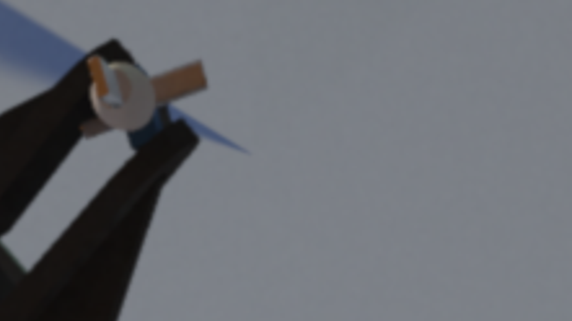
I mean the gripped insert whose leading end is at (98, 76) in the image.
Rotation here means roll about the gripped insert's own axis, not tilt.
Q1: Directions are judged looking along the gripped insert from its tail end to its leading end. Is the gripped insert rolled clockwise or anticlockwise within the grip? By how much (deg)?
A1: 25° anticlockwise

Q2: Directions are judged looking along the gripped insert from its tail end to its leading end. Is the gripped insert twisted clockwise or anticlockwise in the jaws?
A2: Anticlockwise

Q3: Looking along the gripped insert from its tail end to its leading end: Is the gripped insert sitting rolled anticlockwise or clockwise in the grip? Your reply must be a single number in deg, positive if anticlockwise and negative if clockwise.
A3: 25

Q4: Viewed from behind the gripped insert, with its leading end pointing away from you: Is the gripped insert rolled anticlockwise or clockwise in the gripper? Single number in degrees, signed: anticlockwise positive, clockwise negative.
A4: 25
